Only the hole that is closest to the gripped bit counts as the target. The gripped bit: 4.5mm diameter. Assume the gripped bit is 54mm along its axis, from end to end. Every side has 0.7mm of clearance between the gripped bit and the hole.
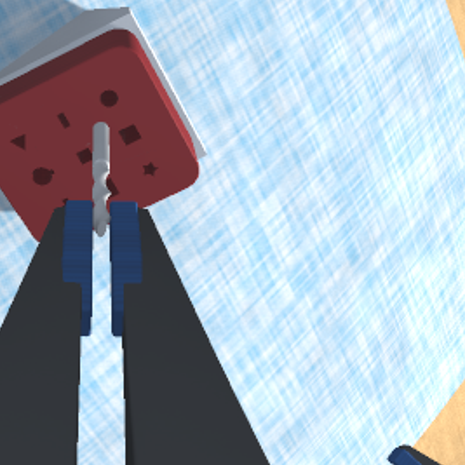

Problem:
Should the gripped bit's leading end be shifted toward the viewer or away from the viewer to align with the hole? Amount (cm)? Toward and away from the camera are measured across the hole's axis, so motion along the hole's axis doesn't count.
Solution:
0.17 cm away
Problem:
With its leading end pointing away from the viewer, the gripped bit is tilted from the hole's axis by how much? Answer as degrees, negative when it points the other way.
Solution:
0
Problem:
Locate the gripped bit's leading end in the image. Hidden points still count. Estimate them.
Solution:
(100, 128)
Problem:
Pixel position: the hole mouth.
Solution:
(108, 98)
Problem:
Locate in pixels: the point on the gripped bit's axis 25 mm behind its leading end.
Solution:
(101, 169)
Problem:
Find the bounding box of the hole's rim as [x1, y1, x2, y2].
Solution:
[99, 90, 118, 106]
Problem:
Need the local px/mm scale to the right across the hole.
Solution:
3.1
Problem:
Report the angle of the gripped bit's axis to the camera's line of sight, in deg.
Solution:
25
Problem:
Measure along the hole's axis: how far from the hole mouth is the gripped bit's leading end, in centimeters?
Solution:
2.65 cm
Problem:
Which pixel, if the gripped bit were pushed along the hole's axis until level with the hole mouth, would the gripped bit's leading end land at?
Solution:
(100, 93)
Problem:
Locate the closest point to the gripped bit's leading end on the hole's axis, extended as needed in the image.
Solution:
(110, 133)
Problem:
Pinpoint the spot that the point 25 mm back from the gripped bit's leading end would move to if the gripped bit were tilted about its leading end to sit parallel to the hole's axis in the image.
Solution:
(101, 169)
